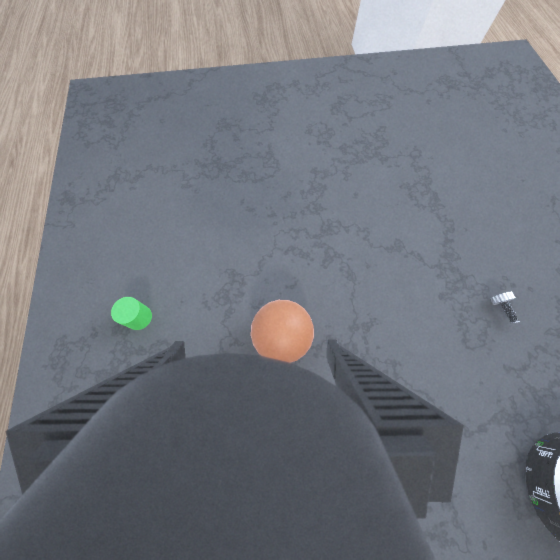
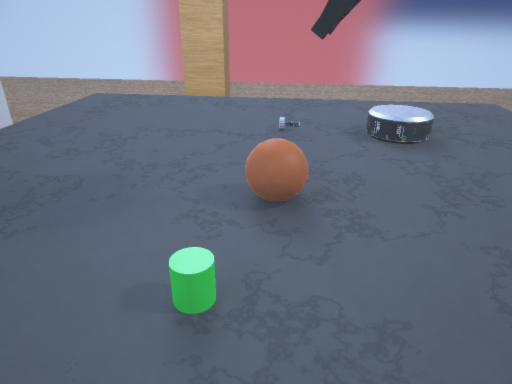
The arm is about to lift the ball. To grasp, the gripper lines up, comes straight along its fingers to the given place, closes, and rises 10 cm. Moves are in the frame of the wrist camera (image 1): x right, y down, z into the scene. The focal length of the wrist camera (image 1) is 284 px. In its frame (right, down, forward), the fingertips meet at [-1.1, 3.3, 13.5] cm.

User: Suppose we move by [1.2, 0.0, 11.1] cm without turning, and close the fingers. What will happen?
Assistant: It's held firmly, and lifts cleanly.

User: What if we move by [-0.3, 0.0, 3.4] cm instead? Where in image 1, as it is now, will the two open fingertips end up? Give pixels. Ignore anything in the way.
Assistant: [199, 335] and [311, 334]

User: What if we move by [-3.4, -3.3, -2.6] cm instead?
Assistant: [74, 280] and [249, 279]

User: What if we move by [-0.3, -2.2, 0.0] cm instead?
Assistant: [179, 304] and [320, 303]

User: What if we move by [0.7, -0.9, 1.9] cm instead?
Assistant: [209, 325] and [333, 324]
